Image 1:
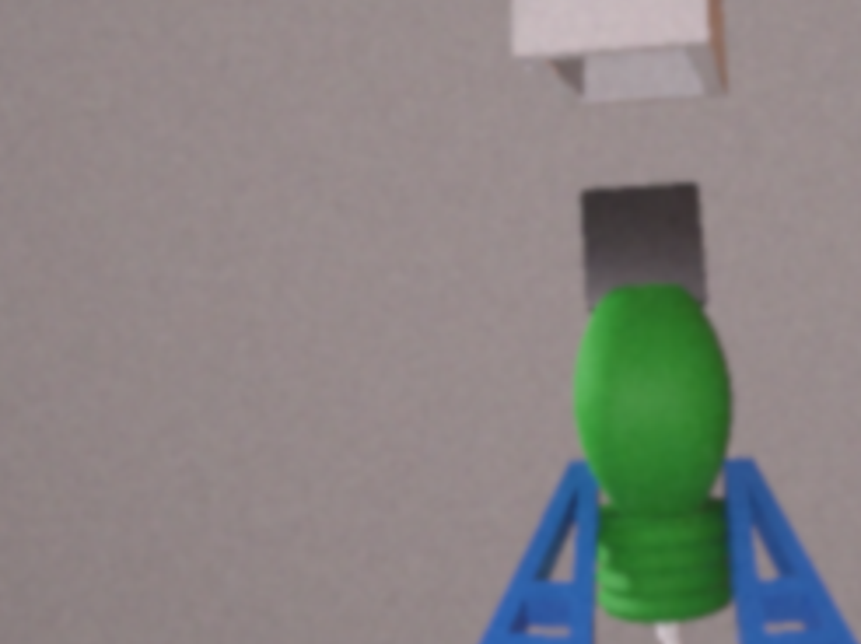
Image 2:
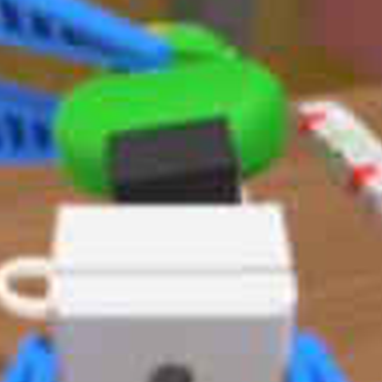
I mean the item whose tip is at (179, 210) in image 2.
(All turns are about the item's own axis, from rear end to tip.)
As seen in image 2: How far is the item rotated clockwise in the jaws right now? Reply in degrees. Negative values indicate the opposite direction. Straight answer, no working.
1

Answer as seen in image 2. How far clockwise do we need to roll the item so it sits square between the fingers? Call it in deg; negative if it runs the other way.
-1

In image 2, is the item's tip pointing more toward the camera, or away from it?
Toward
